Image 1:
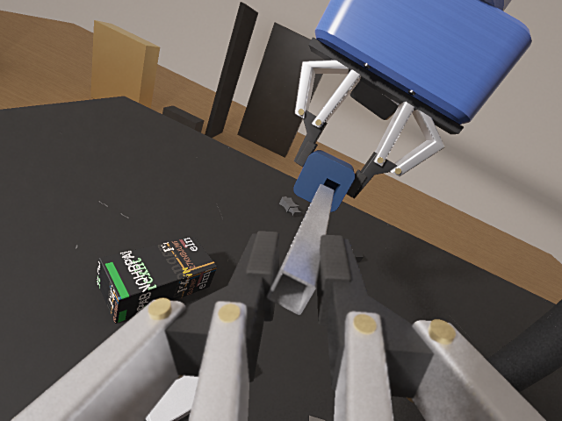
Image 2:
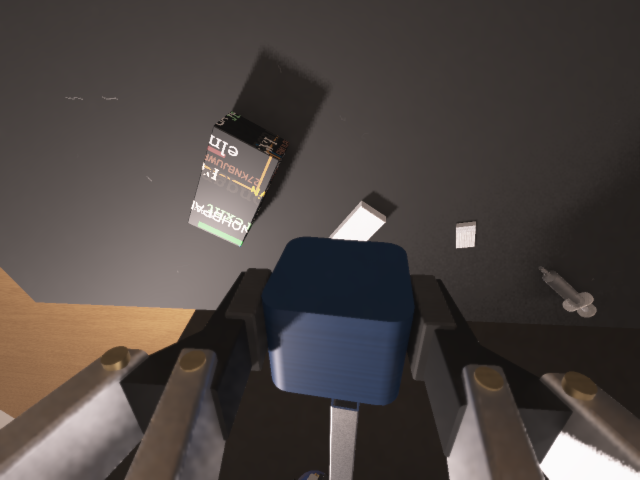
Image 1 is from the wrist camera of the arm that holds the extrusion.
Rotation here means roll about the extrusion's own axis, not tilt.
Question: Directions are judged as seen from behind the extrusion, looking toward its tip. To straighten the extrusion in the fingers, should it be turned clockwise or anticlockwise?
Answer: Anticlockwise
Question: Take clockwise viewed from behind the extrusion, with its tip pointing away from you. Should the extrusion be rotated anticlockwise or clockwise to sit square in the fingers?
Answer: Anticlockwise
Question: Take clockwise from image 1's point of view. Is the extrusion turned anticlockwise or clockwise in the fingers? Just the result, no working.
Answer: Clockwise
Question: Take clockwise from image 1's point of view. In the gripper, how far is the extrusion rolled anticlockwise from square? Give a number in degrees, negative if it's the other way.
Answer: -22.0
